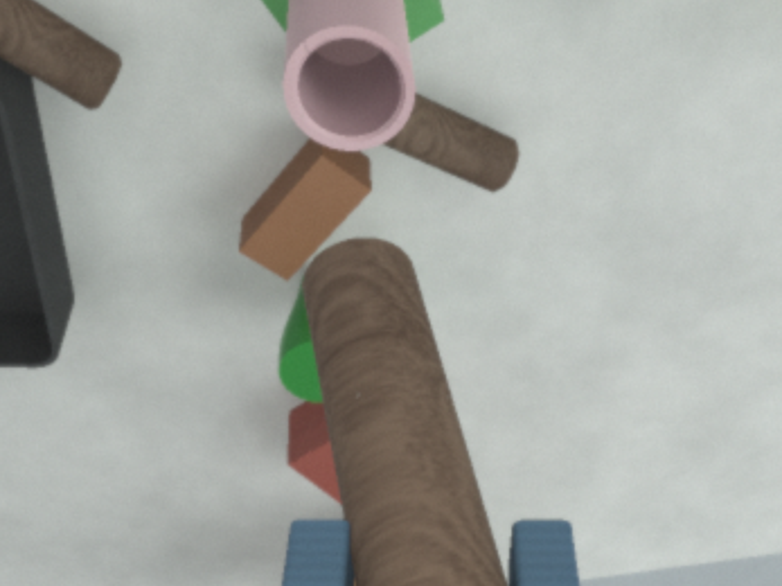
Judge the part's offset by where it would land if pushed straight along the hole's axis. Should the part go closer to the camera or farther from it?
Closer
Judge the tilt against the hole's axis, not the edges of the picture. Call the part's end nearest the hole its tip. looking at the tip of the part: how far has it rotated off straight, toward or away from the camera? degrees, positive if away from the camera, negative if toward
-4°
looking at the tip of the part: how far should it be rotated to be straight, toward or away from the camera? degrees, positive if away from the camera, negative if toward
+4°
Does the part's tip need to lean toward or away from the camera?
It needs to lean away from the camera.
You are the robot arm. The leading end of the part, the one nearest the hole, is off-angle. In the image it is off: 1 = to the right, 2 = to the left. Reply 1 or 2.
2
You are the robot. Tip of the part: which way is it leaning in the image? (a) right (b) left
b
